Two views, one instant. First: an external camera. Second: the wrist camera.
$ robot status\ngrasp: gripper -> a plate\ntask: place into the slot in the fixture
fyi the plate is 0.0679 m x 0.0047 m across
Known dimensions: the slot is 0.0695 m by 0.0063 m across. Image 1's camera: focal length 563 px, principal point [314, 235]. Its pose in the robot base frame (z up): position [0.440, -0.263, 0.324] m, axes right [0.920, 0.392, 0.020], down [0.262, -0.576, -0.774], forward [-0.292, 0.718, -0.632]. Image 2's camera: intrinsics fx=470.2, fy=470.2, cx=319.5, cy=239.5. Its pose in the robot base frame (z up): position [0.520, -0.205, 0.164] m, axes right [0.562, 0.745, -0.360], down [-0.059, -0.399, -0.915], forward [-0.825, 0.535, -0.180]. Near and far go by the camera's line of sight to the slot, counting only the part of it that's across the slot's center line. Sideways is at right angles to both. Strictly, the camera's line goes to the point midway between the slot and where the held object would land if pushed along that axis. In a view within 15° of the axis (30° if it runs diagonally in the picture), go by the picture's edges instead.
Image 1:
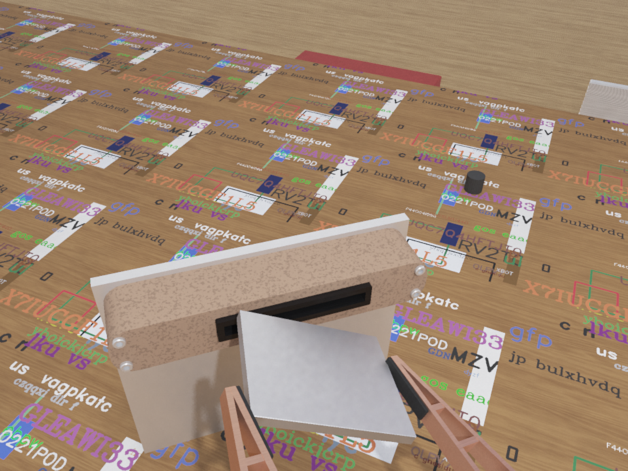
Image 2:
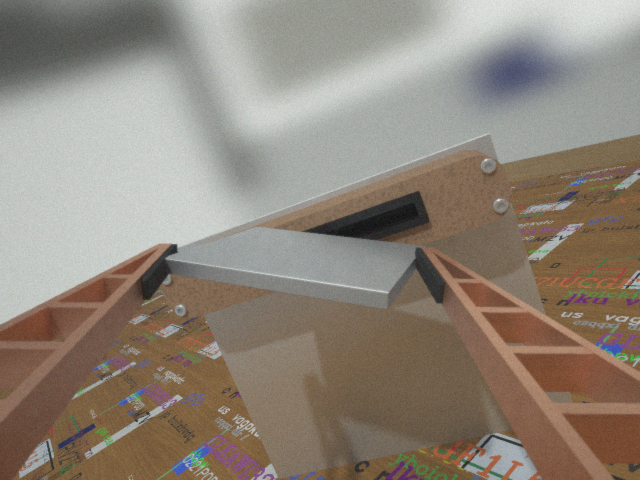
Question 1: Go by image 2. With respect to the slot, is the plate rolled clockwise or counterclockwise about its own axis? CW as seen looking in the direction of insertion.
Clockwise
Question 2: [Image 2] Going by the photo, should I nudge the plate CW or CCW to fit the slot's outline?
Nudge it 23° CCW.
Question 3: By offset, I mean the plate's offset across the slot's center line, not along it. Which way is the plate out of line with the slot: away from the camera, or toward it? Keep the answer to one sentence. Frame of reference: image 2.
It is out of line toward the camera.
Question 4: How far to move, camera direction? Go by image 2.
2 mm away from the camera.
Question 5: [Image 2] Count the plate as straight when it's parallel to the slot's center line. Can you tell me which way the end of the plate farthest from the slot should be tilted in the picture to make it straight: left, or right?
Right
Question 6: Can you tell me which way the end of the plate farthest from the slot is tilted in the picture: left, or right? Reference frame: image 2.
Left
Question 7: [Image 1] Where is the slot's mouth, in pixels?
[297, 313]
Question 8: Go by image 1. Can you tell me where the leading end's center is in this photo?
[309, 327]
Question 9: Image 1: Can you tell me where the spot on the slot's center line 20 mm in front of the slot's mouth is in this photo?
[311, 345]
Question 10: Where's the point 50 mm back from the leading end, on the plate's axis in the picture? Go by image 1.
[331, 413]
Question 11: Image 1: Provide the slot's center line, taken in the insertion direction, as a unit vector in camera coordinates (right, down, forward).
[-0.34, -0.60, 0.73]
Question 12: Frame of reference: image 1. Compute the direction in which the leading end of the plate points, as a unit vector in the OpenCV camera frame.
[-0.18, -0.52, 0.83]
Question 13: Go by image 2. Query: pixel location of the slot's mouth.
[334, 237]
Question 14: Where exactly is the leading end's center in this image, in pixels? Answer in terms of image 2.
[335, 241]
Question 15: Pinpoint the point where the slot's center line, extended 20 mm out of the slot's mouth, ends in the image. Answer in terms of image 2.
[326, 251]
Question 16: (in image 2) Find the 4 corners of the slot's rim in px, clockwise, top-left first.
[255, 256], [414, 202], [419, 217], [261, 270]
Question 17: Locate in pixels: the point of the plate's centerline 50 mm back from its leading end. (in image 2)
[278, 274]
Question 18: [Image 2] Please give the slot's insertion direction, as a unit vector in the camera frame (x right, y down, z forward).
[0.17, -0.25, 0.95]
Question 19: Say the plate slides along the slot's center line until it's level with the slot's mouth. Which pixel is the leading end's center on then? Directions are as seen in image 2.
[338, 235]
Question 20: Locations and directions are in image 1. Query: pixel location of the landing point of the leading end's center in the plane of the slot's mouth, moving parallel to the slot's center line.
[302, 311]
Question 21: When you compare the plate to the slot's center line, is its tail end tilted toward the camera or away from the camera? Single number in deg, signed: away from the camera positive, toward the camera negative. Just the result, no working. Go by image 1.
-10
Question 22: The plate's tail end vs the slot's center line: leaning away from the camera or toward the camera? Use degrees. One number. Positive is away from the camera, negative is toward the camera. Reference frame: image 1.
-10
